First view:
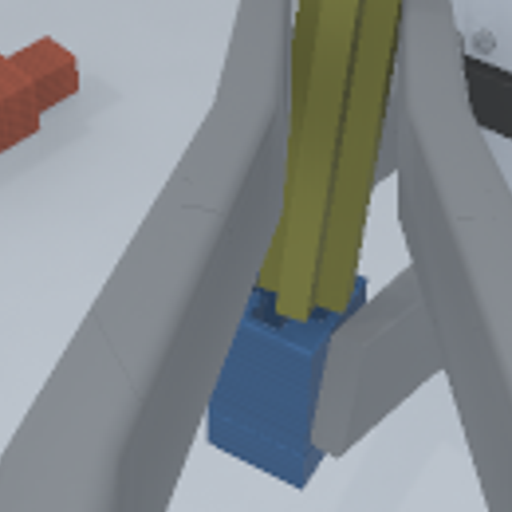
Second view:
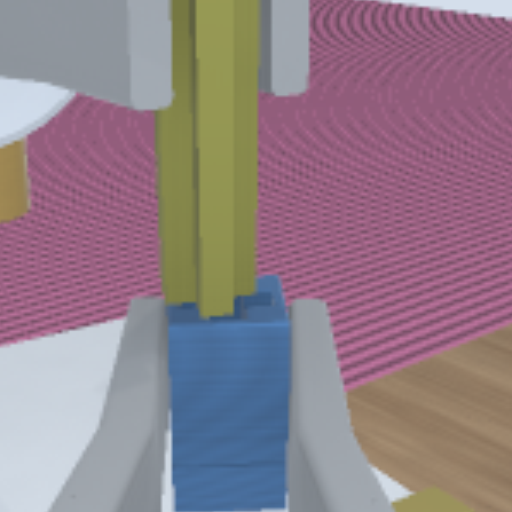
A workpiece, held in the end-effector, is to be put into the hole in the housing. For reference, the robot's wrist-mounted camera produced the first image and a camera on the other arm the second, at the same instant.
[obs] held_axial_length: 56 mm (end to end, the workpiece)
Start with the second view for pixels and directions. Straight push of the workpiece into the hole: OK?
No. Tilt the workpiece's back end 9° away from the camera, pivoting on its tip. Roll it 9° clockwise, as seen from its back end. Move the workpiece 2.4 mm right. Then push it straight in.

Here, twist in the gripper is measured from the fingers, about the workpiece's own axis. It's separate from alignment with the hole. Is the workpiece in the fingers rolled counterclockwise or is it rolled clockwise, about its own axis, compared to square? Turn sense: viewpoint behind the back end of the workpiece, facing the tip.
Clockwise
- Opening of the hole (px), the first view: (289, 291)
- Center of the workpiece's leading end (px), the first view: (305, 290)
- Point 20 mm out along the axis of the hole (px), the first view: (295, 182)
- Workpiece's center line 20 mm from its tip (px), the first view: (325, 168)
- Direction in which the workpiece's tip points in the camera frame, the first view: [-0.13, 0.88, 0.45]
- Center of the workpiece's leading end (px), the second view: (208, 291)
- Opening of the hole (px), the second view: (226, 299)
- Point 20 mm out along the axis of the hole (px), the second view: (225, 157)
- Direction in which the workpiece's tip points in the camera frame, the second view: [0.00, 0.83, 0.56]
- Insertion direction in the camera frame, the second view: [0.01, 0.90, 0.43]
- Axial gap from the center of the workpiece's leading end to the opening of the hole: 1.3 mm
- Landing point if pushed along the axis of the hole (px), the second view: (208, 300)
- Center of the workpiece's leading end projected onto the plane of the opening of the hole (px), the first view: (304, 297)
